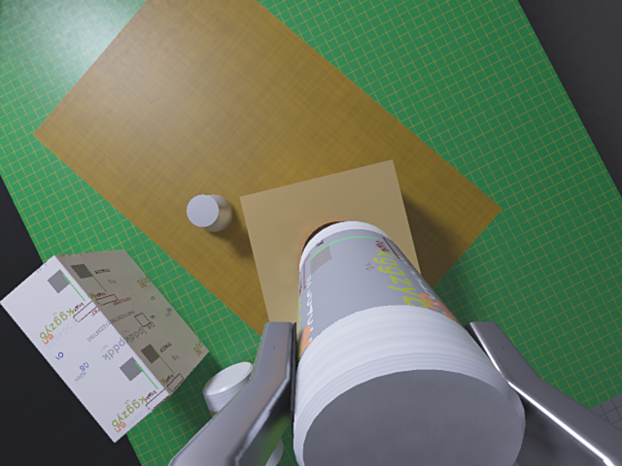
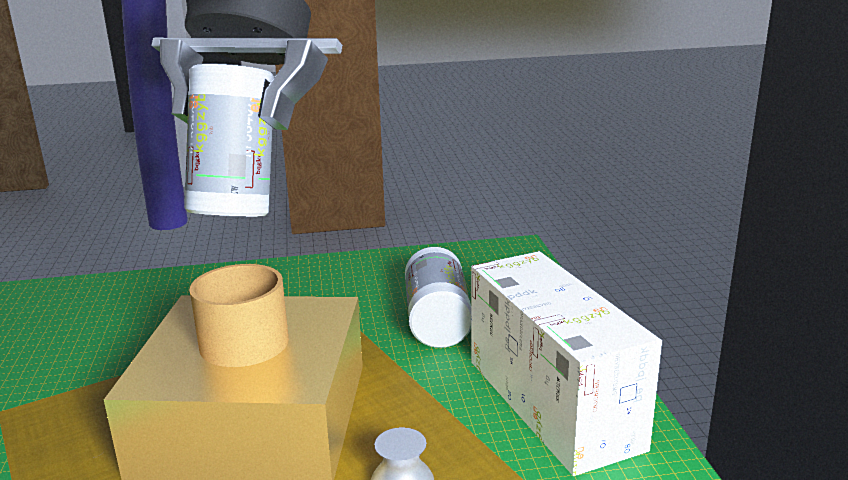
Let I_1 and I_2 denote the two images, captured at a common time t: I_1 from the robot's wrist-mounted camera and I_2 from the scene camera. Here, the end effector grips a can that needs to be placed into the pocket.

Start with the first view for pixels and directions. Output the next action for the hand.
Swing the can's back end 20° toward the top of the picture, pivoting on its leading end. Then guide it straight in.
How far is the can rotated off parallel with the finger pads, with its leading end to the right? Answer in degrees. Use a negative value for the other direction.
0
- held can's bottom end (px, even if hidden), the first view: [349, 267]
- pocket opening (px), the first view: [339, 259]
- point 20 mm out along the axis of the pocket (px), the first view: [342, 262]
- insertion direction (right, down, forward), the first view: [0.02, 0.01, 1.00]
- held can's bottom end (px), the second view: [226, 213]
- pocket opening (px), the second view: [236, 283]
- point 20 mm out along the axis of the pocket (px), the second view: [232, 254]
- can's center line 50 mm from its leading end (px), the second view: [230, 130]
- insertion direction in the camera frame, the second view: [0.02, 0.92, 0.40]
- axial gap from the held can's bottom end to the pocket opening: 4.77 cm
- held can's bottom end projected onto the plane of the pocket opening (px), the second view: [236, 283]
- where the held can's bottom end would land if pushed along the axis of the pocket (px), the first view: [339, 258]
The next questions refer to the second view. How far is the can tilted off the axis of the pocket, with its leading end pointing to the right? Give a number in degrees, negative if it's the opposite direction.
-10
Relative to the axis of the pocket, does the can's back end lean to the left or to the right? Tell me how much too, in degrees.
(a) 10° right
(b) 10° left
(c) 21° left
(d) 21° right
a
